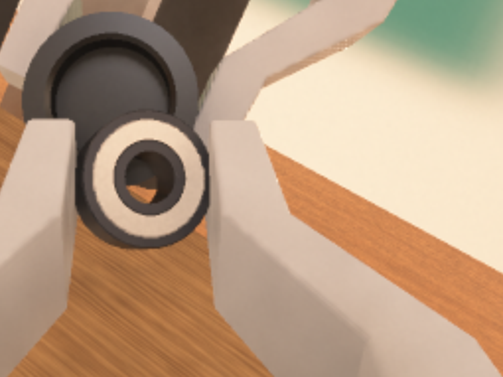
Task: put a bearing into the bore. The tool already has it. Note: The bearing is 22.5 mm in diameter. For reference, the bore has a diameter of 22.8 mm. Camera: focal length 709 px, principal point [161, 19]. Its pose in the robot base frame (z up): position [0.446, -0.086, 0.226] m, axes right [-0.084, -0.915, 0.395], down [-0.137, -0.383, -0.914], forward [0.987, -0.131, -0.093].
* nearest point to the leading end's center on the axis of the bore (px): [109, 96]
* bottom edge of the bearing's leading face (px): [135, 249]
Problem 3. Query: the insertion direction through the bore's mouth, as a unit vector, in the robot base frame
[0.94, -0.17, -0.28]
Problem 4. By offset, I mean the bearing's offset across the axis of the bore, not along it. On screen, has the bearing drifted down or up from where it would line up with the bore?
Down
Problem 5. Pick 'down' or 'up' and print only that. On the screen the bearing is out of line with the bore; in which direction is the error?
down
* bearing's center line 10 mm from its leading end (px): [148, 177]
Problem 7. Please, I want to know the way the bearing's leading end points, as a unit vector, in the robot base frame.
[0.88, 0.02, -0.47]
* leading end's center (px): [134, 183]
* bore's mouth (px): [110, 97]
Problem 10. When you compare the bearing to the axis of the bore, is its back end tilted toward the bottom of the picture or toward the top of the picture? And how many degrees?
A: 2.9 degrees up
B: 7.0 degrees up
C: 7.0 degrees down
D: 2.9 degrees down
B
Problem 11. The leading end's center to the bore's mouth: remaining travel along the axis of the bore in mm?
Hard to tell when looking along the axis: probably 0 to 6 mm. A side view would help.
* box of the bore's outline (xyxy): [49, 38, 171, 159]
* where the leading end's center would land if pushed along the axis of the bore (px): [134, 182]
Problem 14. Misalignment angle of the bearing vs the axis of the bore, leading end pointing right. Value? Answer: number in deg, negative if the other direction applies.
-13.9
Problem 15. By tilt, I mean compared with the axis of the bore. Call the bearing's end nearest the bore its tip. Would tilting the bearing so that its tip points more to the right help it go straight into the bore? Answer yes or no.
yes
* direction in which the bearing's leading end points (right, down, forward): [-0.28, 0.30, 0.91]
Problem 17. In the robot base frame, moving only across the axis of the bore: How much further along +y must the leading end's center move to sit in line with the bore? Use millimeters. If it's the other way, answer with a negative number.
9.6
